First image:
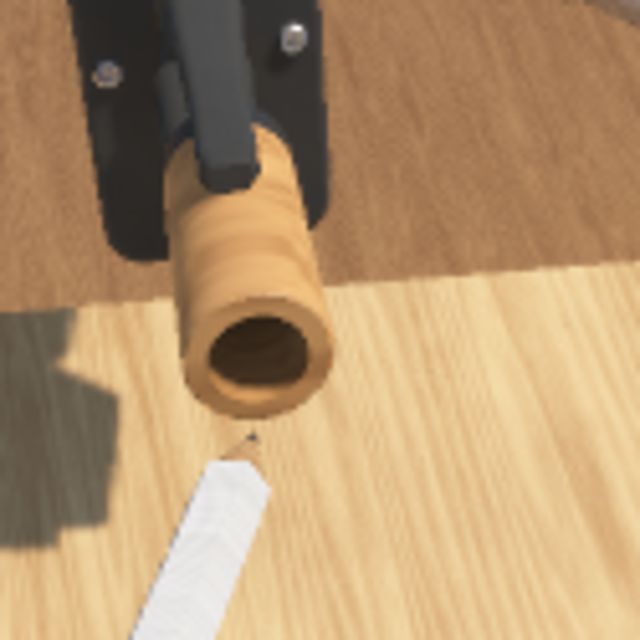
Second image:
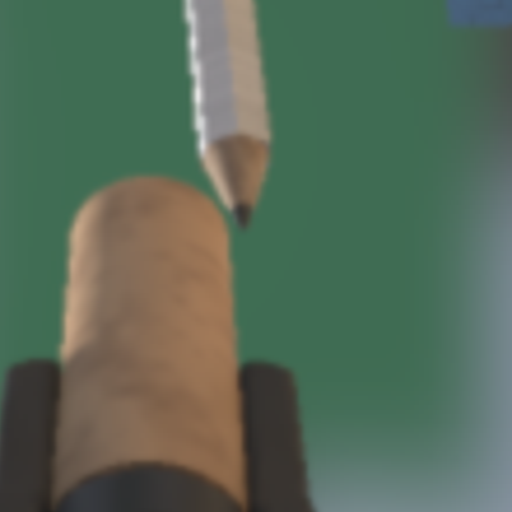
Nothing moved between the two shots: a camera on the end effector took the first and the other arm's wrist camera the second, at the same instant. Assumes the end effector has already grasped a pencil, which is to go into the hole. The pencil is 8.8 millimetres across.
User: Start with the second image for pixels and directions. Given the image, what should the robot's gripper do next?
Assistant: Swing the pencil's tail end 18° farther from the camera, pivoting on its leading end. Shift the pencil 10.5 mm left. Then guide it straight in.
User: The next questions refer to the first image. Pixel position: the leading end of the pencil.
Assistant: (253, 436)
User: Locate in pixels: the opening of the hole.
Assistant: (257, 359)
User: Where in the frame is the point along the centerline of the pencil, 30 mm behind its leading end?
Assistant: (189, 592)
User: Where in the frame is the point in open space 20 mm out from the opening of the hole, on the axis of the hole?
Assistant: (275, 461)
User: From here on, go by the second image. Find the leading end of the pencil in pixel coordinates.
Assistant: (243, 229)
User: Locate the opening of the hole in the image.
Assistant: (149, 239)
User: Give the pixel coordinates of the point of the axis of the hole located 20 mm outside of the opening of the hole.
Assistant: (150, 145)
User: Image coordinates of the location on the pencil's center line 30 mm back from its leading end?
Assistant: (223, 37)
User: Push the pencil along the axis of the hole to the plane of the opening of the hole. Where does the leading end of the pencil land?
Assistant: (243, 230)
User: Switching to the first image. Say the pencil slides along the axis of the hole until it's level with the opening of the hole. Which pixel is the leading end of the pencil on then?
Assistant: (253, 435)
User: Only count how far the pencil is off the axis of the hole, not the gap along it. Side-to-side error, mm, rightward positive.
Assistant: -1.9 mm
